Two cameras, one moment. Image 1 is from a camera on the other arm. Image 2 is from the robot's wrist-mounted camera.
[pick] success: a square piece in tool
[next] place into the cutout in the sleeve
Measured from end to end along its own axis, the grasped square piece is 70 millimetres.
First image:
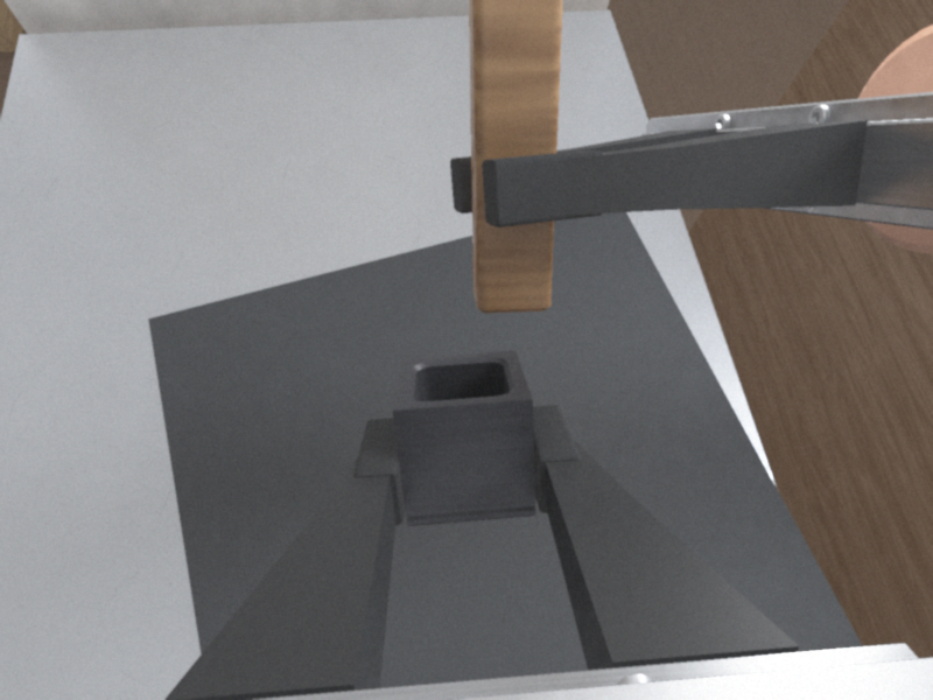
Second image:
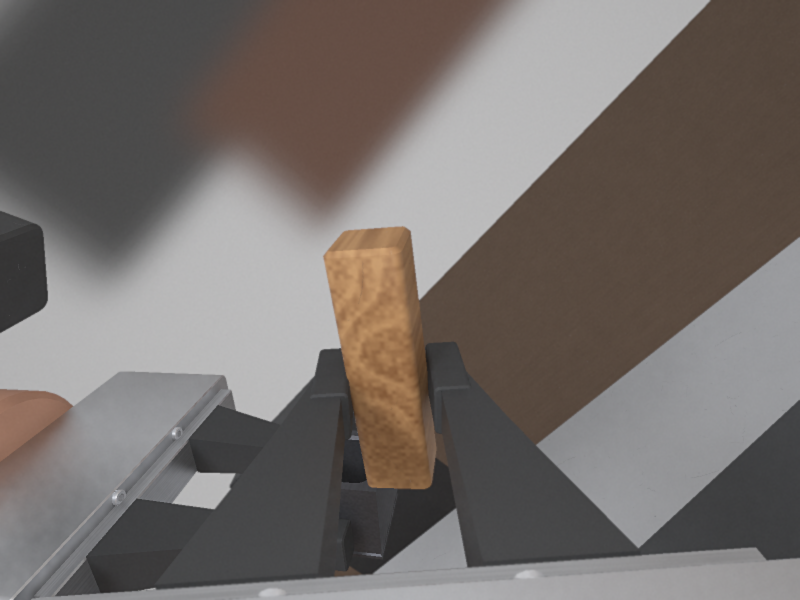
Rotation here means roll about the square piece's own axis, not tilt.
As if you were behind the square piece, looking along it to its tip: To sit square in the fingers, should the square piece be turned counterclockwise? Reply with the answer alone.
Yes
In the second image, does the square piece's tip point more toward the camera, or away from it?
Away
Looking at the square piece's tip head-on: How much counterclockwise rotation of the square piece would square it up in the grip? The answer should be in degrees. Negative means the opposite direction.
-12
